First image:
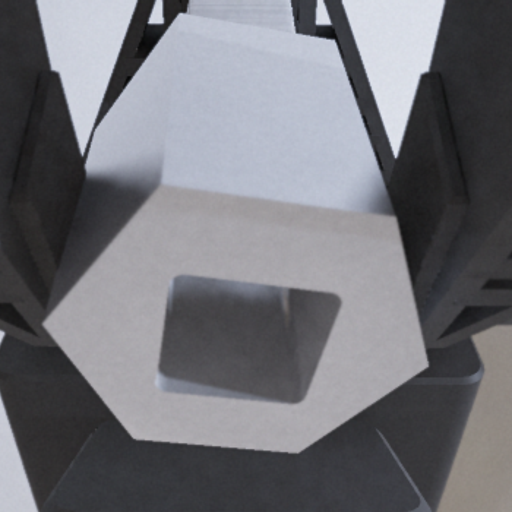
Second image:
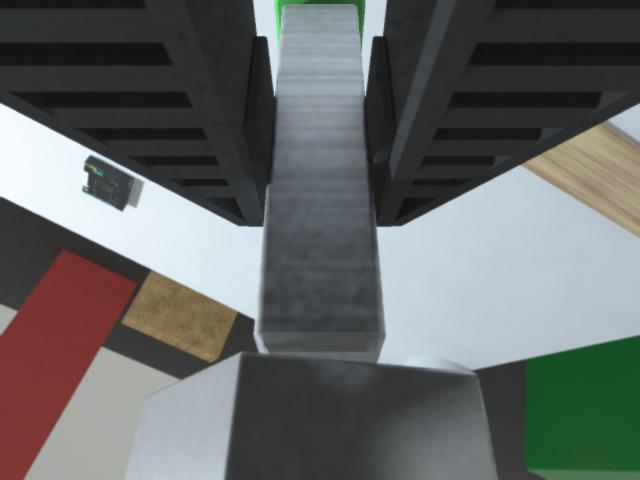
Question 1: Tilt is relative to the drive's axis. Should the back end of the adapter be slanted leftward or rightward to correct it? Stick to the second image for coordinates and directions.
It should be slanted rightward.

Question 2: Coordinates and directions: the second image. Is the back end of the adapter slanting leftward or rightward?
It slants leftward.

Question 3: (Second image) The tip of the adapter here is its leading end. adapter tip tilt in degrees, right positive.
2

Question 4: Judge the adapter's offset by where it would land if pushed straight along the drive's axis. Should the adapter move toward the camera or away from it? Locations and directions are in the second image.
away

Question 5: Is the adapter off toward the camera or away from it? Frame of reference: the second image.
toward
